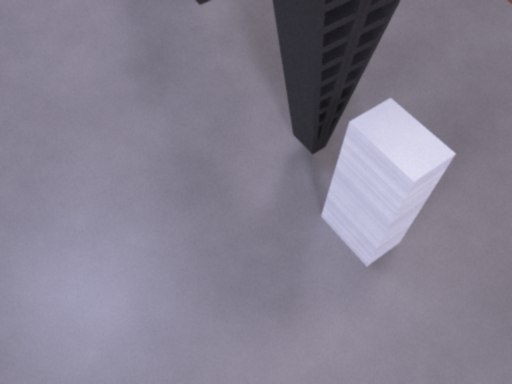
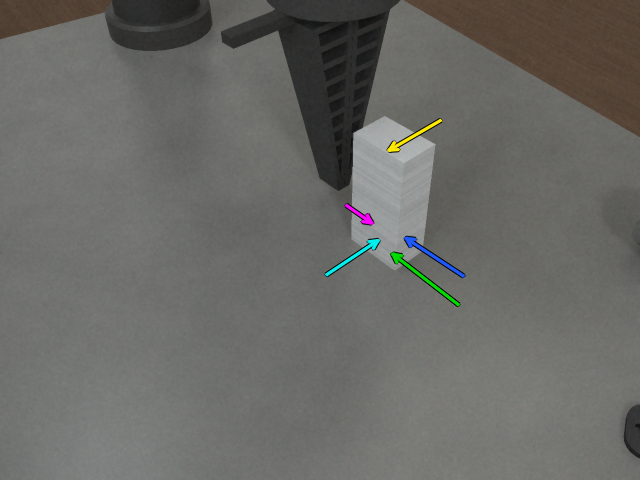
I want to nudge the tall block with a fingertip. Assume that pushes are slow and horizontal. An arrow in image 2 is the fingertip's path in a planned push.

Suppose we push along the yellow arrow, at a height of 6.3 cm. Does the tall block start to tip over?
Yes.
